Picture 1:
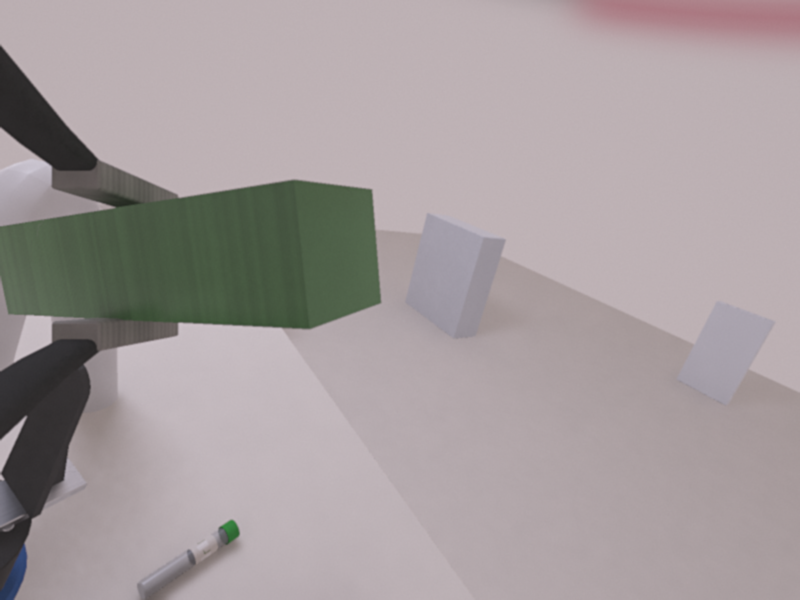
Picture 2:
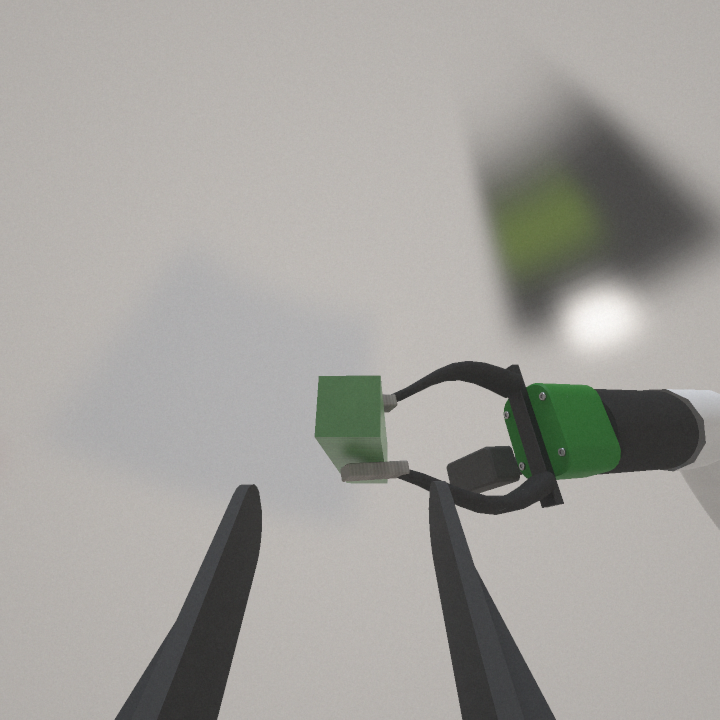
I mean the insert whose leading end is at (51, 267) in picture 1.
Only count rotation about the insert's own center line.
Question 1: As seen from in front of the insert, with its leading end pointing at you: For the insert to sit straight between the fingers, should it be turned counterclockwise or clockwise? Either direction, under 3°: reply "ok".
Counterclockwise
